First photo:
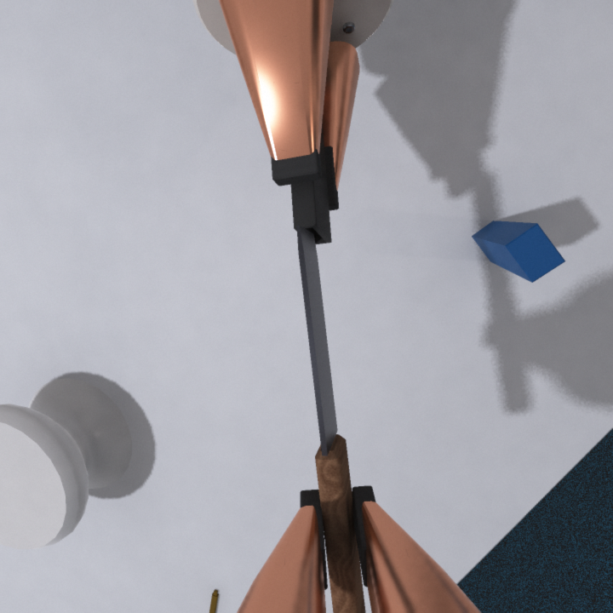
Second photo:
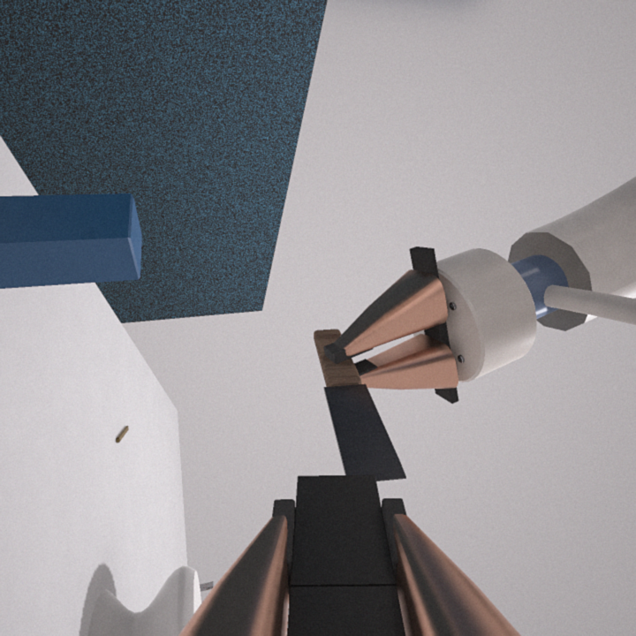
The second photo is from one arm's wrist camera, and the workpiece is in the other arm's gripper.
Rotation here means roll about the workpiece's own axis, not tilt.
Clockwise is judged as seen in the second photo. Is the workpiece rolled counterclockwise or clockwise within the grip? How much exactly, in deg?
clockwise, 12°
